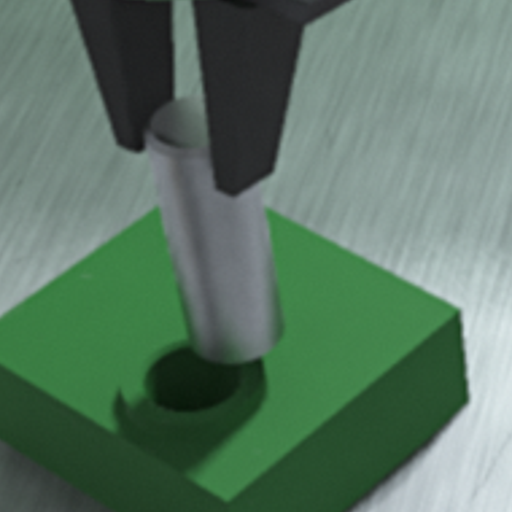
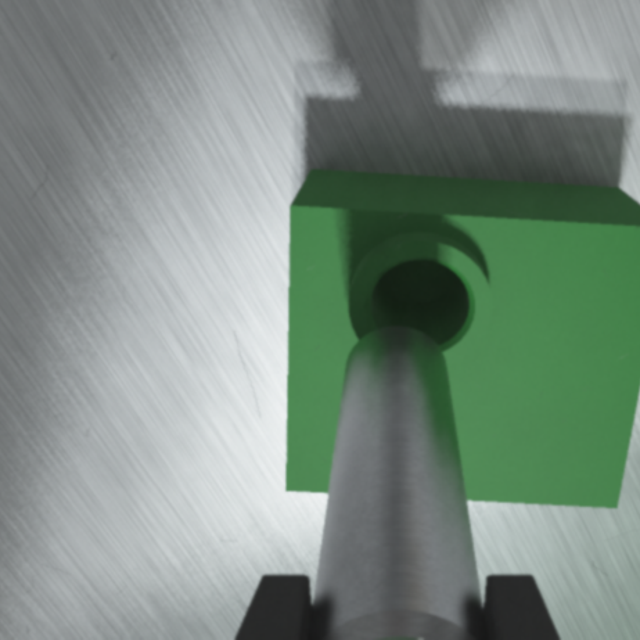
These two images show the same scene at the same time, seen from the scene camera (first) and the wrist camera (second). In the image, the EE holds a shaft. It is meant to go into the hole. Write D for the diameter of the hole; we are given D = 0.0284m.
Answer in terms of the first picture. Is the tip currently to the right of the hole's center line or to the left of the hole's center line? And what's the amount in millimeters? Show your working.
Tip at [237, 335], hole at [192, 374]
Gap along the axis ≈ 8.3 mm
Pushed straight in, it lands at [241, 356]
Its miss has a component of 51.6 px right
Scale that way ≈ 3.54 px/mm
Offset = 51.6 / 3.54 = 14.6 mm
So: 14.6 mm right
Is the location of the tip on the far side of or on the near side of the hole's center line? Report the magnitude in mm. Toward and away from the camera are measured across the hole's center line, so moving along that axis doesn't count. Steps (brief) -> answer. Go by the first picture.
The first picture: tip at [237, 335], hole at [192, 374]
The second picture: tip at [396, 367], hole at [420, 307]
Let g be the gap along the axis, d the offset away from the first picture's camera, and s the offset to the right in the first picture
s ≈ 14.6 mm
In the first picture it looks 8.5 mm out along the axis: 0.74 g + 0.67 d - 0.01 s = 8.5
In the second picture it looks -7.7 mm across the axis (right is positive): 0.71 d - 0.71 s = -7.7
Solving: g = 8.3 mm, d = 3.8 mm
So: 3.8 mm to the far side
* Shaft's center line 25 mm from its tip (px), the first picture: [224, 269]
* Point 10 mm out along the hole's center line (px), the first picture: [187, 349]
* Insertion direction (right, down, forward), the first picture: [0.01, 0.73, 0.69]
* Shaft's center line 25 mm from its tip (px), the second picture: [396, 433]
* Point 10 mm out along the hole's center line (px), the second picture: [421, 327]
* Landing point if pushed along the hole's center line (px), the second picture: [396, 349]
